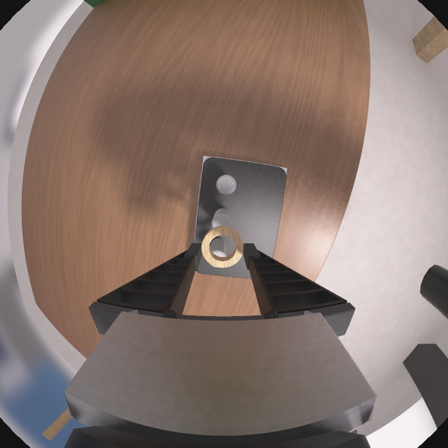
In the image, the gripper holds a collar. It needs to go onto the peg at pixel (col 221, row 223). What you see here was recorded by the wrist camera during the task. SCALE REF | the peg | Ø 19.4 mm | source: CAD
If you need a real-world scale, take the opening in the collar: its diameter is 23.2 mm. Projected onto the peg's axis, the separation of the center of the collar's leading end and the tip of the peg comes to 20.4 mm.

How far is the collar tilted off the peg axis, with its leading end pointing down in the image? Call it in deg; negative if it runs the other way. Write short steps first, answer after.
Leading end at x=222, y=245
10 mm back along its center line: x=222, y=248
If it were straight, that would be at x=222, y=248
The difference has a component of 0.0 px down in the image
At about 1.12 px/mm, that's 0.0 / 1.12 = 0.0 mm
Its tail end leans asin(0.0 / 10) = 0° that way
Answer: 0
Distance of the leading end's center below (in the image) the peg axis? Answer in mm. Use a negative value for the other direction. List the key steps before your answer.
Leading end at x=222, y=245, peg at x=221, y=223
Gap along the axis ≈ 20.4 mm
Pushed straight on, it lands at x=222, y=238
Its miss has a component of 15.3 px down in the image
Scale that way ≈ 0.98 px/mm
Offset = 15.3 / 0.98 = 15.6 mm
Answer: +15.6
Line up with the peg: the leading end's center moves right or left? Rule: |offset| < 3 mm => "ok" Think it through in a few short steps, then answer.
Leading end at x=222, y=245, peg at x=221, y=223
Gap along the axis ≈ 20.4 mm
Pushed straight on, it lands at x=222, y=238
Its miss has a component of 1.3 px right
Scale that way ≈ 1.01 px/mm
Offset = 1.3 / 1.01 = 1.3 mm
Answer: ok
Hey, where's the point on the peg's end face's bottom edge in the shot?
x=221, y=231
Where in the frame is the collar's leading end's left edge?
x=202, y=244
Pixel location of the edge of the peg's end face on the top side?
x=221, y=215
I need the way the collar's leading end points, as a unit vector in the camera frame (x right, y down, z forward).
[0.00, -0.19, 0.98]
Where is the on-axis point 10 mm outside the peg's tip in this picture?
x=221, y=225
